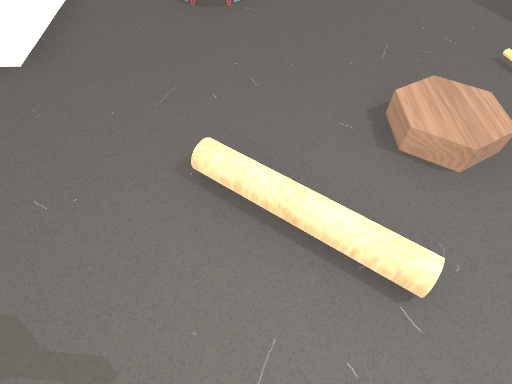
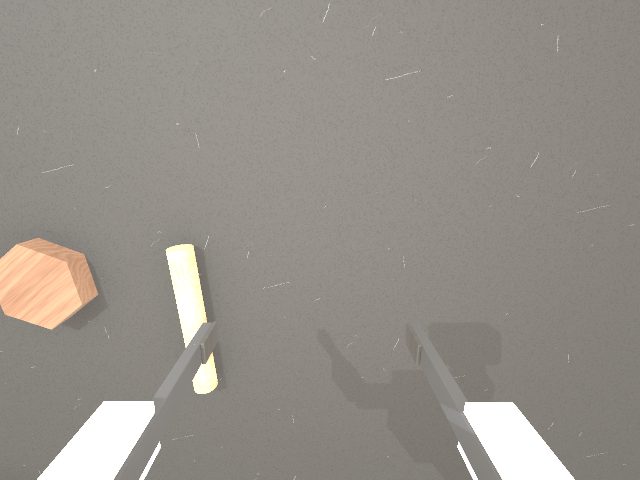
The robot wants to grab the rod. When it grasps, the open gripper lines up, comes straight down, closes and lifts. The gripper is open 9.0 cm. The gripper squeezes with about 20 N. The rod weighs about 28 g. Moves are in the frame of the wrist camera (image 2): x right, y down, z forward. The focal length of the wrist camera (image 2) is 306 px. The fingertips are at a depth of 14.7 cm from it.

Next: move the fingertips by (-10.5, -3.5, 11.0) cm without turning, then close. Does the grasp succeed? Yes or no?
Yes

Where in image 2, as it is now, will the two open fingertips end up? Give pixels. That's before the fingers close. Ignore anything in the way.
(136, 249) and (244, 250)
